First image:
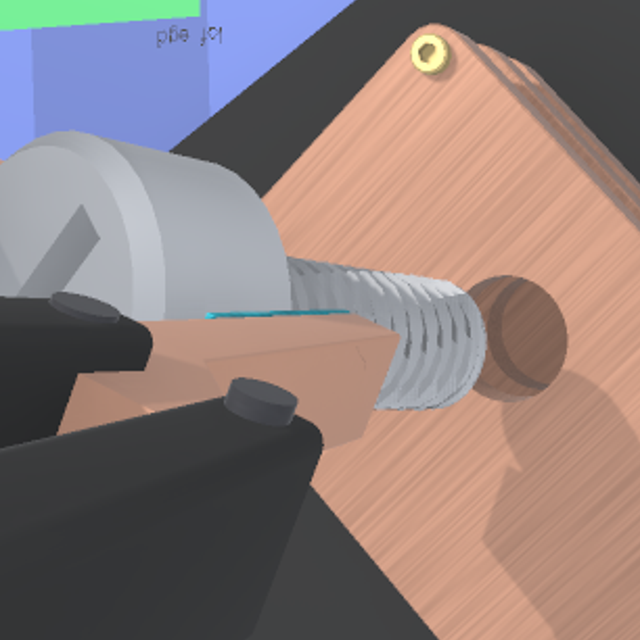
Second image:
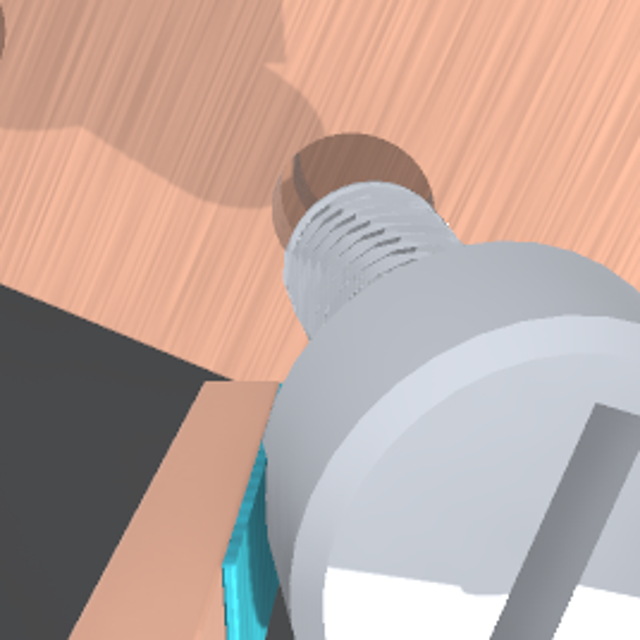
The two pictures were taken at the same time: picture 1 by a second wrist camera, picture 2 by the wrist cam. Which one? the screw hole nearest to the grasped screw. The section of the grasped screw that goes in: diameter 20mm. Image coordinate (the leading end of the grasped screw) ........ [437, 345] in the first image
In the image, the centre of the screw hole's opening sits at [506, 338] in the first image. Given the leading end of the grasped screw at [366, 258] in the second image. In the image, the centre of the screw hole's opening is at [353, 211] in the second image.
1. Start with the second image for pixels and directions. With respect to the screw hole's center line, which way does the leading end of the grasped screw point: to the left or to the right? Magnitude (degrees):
left, 17°
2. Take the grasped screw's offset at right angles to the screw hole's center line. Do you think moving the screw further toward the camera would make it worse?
Yes
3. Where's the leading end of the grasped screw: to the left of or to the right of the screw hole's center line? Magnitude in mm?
right, 3.2 mm
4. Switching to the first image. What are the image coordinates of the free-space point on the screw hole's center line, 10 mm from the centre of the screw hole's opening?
[484, 343]
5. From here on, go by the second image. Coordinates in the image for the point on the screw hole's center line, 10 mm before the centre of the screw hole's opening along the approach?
[344, 238]
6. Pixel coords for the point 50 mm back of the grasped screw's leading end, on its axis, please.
[496, 475]
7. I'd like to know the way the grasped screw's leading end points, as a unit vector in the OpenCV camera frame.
[-0.30, -0.23, 0.93]
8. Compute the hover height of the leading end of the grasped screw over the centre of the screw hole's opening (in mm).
19.5 mm
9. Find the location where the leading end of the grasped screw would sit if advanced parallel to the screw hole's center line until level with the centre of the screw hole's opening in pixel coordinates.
[381, 204]
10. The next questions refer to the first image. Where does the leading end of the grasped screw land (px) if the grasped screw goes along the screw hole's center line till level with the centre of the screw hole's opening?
[485, 336]
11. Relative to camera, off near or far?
Far
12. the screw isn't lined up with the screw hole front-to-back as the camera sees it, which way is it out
back, away from the camera
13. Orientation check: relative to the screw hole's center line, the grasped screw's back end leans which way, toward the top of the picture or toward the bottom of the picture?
up
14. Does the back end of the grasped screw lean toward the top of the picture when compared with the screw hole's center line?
yes
